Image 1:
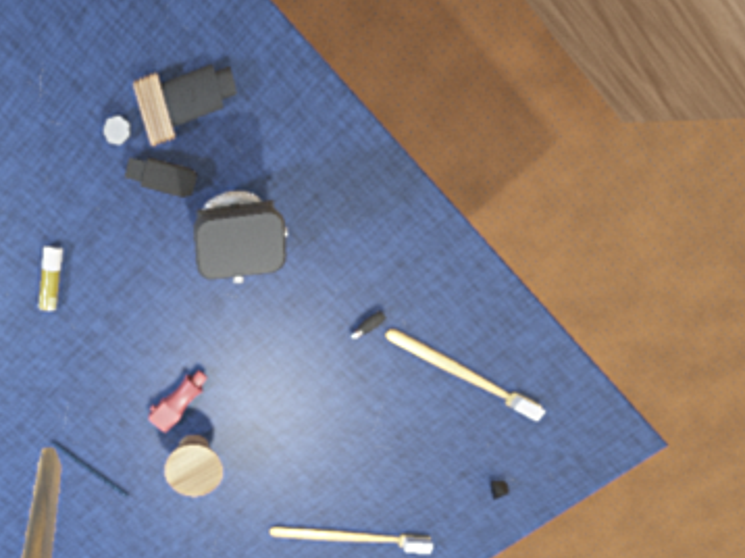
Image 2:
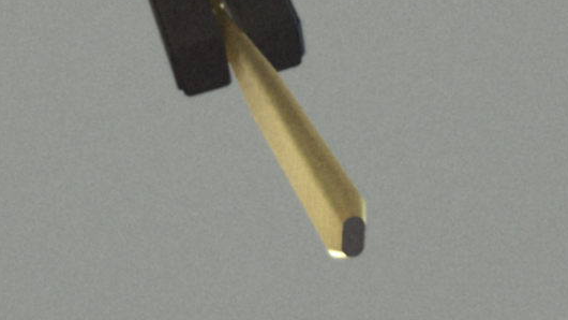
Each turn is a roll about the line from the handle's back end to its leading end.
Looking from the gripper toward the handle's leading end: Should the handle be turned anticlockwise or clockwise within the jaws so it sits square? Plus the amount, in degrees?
Clockwise, 15 degrees
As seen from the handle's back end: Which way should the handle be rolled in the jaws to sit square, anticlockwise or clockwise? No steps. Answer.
Clockwise
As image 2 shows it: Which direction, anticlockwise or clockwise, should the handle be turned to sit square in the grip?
Anticlockwise
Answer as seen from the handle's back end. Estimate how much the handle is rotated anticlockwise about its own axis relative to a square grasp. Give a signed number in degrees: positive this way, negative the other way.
15
